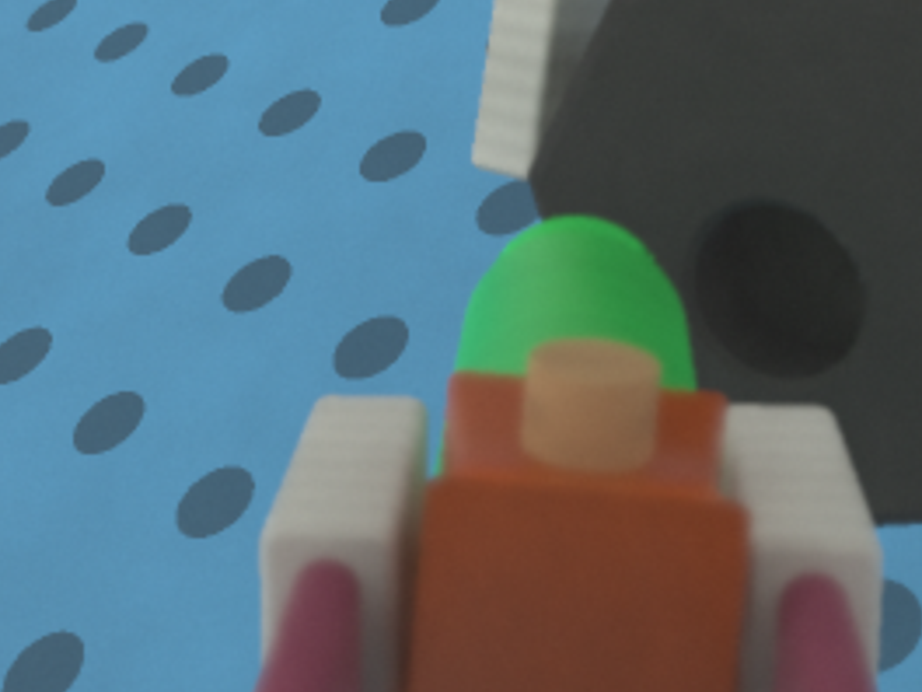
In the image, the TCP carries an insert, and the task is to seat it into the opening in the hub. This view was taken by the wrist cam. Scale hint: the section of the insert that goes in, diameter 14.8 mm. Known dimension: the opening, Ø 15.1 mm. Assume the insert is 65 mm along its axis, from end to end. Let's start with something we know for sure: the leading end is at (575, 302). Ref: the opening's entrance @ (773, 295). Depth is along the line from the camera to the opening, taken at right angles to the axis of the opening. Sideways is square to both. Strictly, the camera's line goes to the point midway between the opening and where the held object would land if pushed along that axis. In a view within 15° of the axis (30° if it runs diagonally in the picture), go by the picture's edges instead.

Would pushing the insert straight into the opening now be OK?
No. Swing the insert's tail end 15 deg up in the image and 25 deg away from the camera, pivoting on its leading end. Shift the insert 9 mm down in the image and 9 mm toward the camera. Then guide it straight in.
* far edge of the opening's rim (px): (710, 340)
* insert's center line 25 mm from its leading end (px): (572, 414)
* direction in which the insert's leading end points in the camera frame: [0.03, -0.18, 0.98]
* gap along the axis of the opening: 10 mm
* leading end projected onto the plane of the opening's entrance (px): (633, 263)
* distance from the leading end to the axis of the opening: 13 mm
